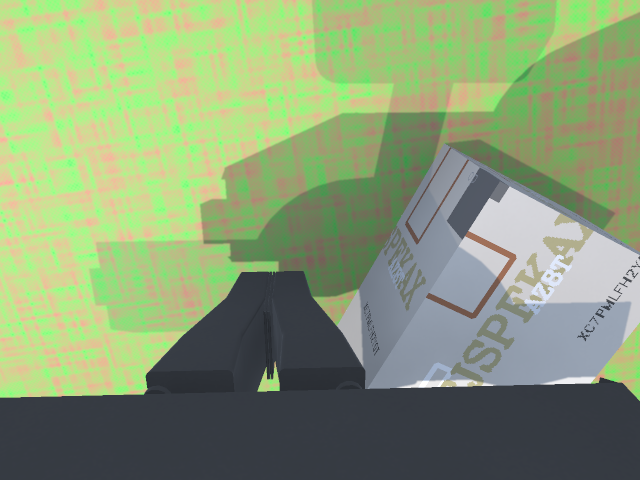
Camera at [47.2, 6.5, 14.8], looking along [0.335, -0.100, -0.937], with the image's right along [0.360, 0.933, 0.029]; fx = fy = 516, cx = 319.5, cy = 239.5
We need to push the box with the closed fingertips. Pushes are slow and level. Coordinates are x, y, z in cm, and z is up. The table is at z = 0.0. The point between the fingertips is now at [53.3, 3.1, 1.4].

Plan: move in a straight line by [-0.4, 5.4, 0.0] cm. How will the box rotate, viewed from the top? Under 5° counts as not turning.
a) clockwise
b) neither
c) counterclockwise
a

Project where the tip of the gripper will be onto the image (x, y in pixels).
[450, 224]

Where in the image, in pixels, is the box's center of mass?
[470, 313]

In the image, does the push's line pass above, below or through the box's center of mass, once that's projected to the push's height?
Above it

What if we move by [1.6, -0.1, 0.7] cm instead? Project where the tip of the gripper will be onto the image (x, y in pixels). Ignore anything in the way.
[291, 360]

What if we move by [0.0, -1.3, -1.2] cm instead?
[238, 297]

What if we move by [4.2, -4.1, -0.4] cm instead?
[209, 444]

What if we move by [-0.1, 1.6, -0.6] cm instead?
[321, 271]
